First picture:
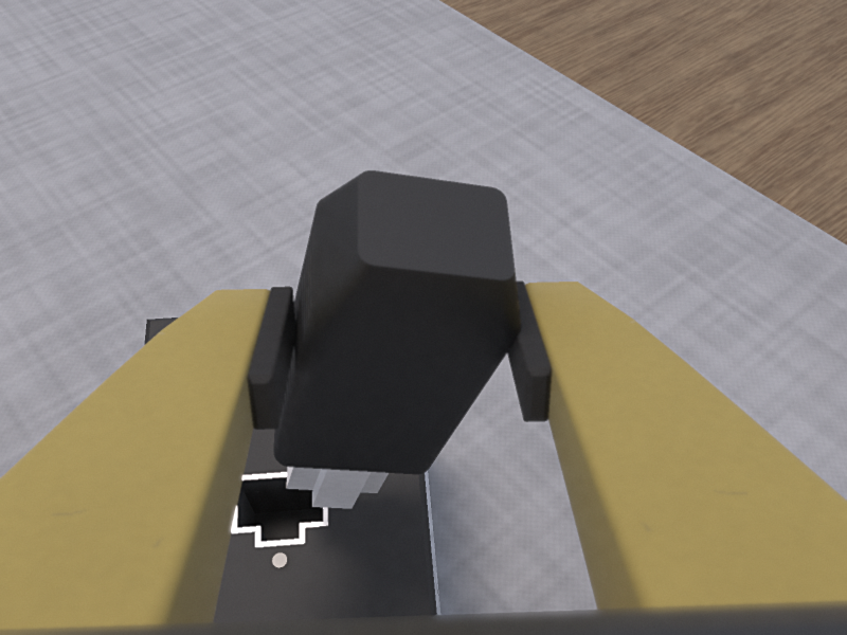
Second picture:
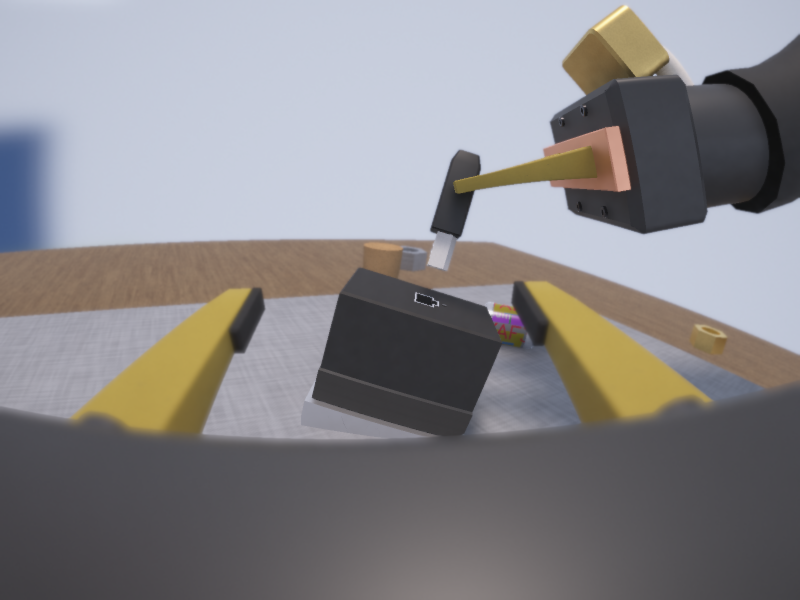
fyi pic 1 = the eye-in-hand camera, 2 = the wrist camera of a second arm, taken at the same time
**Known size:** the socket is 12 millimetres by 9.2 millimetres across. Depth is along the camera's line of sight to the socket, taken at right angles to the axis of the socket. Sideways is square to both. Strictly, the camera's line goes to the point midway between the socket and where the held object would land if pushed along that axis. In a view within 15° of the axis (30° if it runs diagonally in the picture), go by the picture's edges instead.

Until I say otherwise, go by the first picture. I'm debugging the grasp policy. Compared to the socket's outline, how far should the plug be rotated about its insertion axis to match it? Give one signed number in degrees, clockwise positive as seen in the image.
-3°
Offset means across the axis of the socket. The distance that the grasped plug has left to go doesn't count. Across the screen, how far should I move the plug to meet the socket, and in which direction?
8 mm to the left
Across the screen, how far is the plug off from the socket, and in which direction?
8 mm to the right
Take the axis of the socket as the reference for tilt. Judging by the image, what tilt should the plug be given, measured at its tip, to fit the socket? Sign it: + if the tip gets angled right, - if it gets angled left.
13°
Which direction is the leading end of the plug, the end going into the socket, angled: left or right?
left
